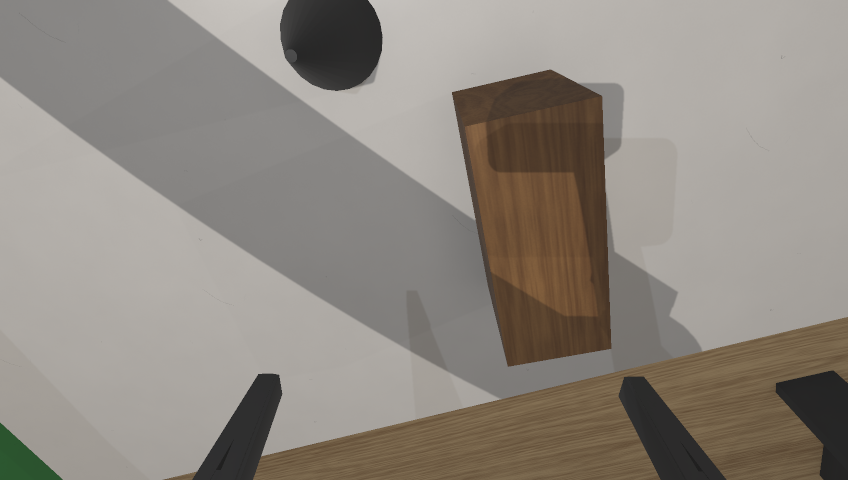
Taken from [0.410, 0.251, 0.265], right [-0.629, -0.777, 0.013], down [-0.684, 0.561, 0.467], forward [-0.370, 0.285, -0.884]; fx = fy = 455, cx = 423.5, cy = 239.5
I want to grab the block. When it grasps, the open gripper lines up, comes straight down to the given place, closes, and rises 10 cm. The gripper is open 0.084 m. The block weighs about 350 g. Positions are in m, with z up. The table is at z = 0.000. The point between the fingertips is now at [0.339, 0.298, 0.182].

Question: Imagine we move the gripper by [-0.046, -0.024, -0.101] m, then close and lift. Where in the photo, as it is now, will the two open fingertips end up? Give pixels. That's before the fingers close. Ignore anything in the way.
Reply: [448, 252] and [628, 255]

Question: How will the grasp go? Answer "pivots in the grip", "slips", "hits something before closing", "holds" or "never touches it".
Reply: never touches it
